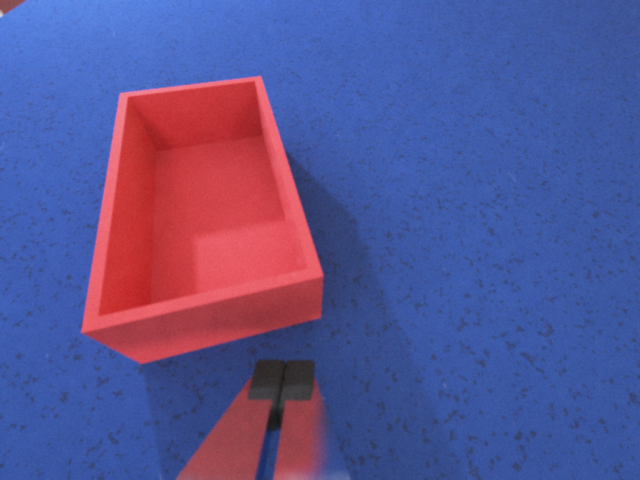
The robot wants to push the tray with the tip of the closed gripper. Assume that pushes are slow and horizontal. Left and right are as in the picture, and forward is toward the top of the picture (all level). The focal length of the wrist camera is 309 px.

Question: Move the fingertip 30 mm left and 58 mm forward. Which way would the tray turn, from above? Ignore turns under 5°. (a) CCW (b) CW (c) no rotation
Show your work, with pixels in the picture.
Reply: The push goes from (285, 369) to (227, 233).
In the picture, it goes mostly up.
The center of mass is at (214, 202).
The push's line passes through the center of mass.
Pushing up, through the center of mass, slides it with almost no turn.
Answer: c
